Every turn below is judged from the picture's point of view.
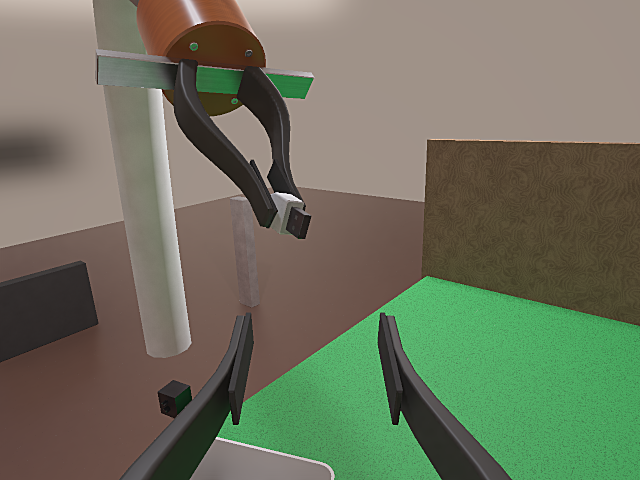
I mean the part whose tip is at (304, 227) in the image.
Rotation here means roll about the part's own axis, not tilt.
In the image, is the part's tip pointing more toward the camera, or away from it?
Toward

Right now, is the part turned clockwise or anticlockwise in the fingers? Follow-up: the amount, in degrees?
Clockwise, 10°
